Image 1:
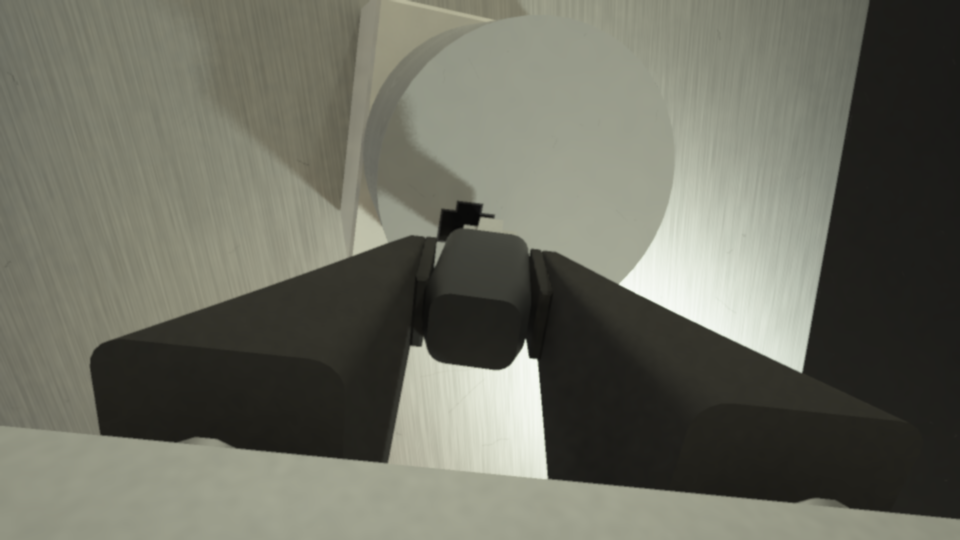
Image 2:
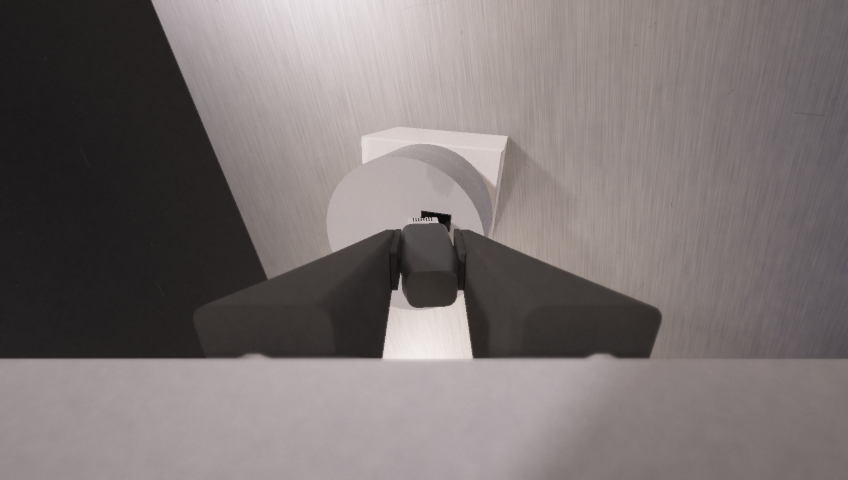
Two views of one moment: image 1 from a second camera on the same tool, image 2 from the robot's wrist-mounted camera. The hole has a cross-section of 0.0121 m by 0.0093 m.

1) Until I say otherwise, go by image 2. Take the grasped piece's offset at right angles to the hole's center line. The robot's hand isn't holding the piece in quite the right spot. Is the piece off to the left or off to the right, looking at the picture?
It's off to the left.
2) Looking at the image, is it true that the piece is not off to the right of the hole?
Yes
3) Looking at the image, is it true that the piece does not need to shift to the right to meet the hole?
No
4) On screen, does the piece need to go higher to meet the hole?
No
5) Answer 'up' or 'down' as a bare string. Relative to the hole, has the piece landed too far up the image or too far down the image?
up
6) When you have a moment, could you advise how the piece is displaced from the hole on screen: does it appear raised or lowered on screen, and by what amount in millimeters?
Raised, 0.9 mm
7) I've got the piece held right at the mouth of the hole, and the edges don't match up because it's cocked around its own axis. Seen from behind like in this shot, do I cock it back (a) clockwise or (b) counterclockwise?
a
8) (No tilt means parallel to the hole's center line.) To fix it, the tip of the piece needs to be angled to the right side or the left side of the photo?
It needs to be angled to the right side.
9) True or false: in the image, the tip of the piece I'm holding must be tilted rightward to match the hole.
True
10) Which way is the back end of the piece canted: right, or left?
It's canted right.
